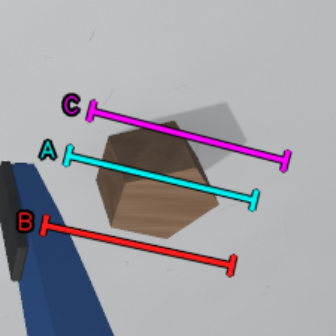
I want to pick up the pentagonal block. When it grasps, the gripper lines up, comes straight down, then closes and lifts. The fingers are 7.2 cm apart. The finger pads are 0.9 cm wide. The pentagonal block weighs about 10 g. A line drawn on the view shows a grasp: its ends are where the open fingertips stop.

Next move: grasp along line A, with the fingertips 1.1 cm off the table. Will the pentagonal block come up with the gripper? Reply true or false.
true
